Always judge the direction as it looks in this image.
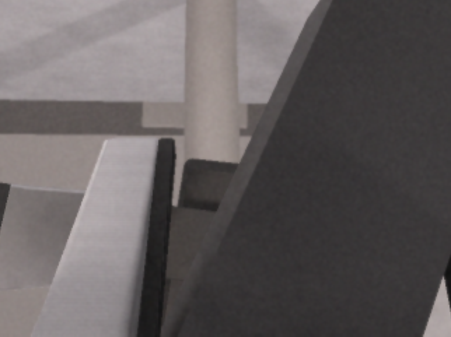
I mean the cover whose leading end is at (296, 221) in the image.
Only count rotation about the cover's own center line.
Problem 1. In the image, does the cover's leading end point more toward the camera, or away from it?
Away
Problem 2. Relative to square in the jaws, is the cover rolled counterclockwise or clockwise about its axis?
Clockwise
